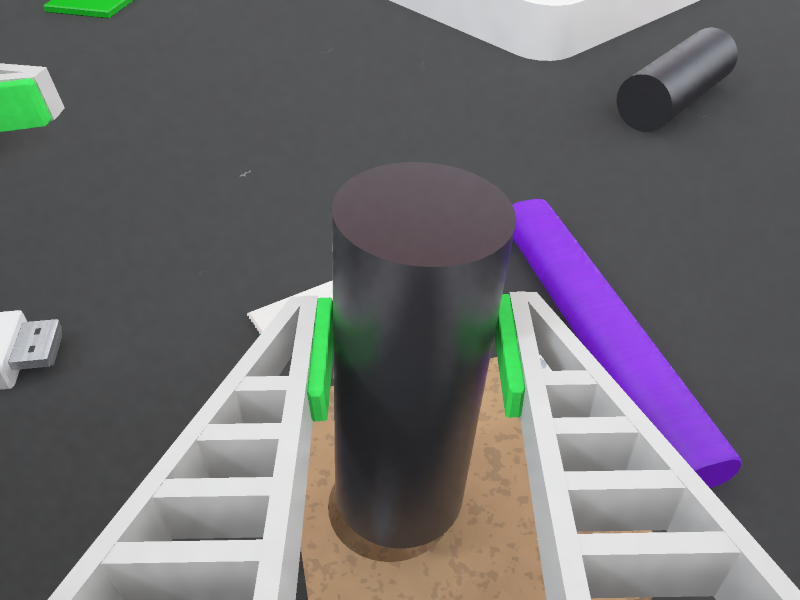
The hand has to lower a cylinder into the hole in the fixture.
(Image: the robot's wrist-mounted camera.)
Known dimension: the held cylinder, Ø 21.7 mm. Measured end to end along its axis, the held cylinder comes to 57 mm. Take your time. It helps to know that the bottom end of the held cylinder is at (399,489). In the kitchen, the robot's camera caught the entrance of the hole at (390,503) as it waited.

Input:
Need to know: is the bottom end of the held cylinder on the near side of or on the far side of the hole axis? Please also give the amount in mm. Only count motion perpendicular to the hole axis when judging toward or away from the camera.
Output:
2.5 mm to the near side

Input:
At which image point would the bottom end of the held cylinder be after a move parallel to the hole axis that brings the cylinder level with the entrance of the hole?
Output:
(399,515)

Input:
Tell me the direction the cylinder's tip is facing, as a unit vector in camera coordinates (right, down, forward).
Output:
[-0.06, 0.75, 0.66]

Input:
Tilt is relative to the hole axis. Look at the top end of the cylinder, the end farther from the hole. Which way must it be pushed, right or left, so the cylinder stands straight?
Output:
Left

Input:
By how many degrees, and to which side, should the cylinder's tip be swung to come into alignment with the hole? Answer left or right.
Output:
3 degrees, right

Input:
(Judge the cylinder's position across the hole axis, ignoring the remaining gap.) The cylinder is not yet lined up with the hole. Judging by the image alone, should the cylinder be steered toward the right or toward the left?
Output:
Toward the left

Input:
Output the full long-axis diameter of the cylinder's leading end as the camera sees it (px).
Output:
127

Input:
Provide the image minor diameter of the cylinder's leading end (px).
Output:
109

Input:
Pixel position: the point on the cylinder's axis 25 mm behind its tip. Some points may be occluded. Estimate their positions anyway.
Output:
(408,391)

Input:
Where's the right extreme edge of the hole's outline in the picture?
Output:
(452,502)

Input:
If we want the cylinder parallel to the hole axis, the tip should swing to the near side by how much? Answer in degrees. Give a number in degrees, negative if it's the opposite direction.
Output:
-1

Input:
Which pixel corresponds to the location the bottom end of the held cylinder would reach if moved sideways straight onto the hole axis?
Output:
(390,477)

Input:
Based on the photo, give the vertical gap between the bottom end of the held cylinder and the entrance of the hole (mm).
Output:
8.2
